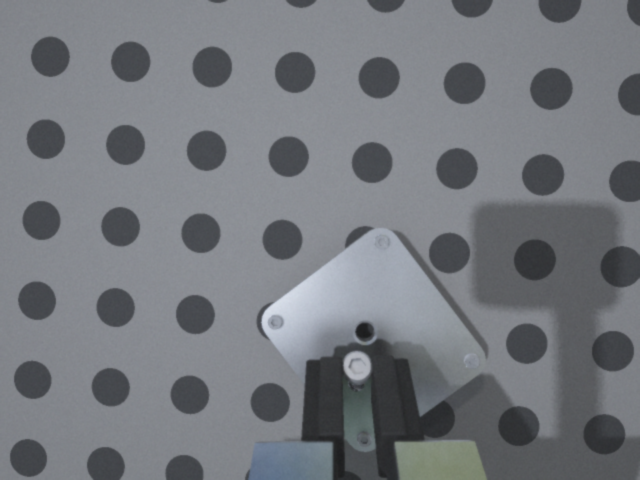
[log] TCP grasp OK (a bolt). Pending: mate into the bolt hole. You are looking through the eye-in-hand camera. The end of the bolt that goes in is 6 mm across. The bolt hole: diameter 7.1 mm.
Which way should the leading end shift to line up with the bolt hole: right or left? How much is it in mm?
Right, 6.3 mm
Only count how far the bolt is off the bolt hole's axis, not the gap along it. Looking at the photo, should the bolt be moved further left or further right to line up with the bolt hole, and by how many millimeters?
Further right, 6.3 mm
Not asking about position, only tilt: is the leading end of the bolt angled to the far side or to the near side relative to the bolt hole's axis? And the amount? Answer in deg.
Far side, 32.4 degrees
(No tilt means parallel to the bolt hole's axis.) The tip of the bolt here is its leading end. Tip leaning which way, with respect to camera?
Away from the camera.
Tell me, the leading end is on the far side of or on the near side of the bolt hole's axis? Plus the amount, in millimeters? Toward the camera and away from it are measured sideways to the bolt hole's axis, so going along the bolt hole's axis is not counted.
Far side, 16.1 mm
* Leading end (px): [356, 382]
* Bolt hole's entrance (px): [365, 332]
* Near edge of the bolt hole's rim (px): [363, 323]
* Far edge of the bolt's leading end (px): [358, 391]
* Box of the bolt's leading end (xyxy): [348, 374, 364, 391]
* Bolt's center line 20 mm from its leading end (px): [357, 369]
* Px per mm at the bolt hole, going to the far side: 2.8
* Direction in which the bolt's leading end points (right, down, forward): [0.07, 0.51, 0.86]
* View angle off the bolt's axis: 11.5 degrees
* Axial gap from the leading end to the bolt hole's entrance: 2.9 mm
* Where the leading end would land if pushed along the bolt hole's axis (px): [356, 379]
